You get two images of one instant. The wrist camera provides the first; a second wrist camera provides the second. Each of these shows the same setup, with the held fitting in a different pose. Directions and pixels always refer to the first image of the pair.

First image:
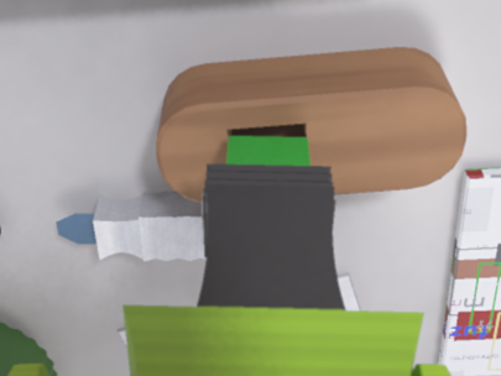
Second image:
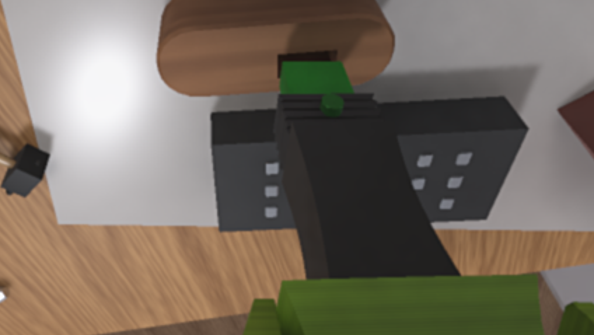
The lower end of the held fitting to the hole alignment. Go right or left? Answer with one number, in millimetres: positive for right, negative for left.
0.1

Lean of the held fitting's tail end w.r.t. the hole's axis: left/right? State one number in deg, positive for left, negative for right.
1.2

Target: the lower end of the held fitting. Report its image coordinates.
(267, 153)

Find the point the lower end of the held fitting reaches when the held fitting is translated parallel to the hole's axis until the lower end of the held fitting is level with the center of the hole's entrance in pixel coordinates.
(267, 144)

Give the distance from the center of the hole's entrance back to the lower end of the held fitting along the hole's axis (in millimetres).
3.4 mm

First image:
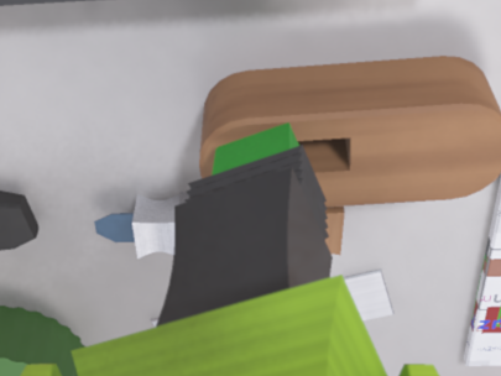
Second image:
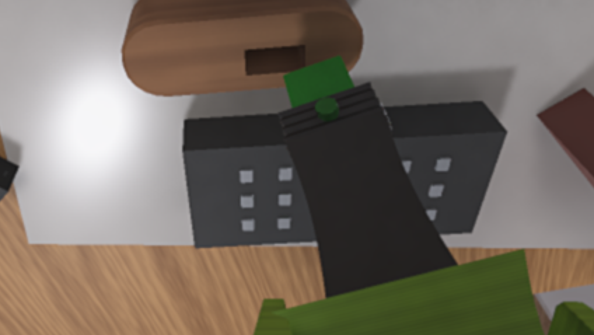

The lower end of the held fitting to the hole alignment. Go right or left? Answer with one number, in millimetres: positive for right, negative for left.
9.7

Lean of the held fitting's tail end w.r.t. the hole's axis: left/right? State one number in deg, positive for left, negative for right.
1.9

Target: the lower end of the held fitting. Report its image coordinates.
(259, 150)

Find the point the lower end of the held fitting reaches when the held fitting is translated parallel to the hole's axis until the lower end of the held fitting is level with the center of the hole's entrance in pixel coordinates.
(259, 143)

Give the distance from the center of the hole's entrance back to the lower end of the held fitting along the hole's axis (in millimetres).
2.1 mm

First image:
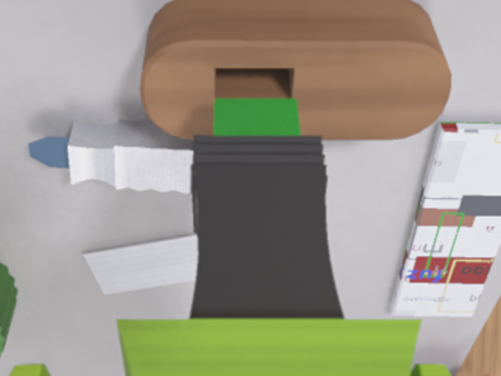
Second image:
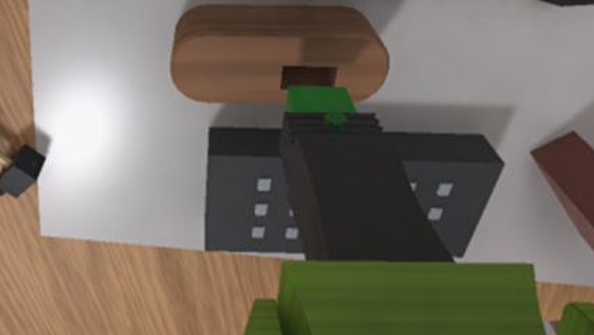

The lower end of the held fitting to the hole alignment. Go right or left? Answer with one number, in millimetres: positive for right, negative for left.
0.0

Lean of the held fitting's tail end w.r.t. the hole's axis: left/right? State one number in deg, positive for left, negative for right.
0.0

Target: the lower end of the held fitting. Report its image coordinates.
(255, 114)

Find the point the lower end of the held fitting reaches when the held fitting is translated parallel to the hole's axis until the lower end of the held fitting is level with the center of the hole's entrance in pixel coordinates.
(254, 85)

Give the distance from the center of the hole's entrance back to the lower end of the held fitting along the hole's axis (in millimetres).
9.4 mm
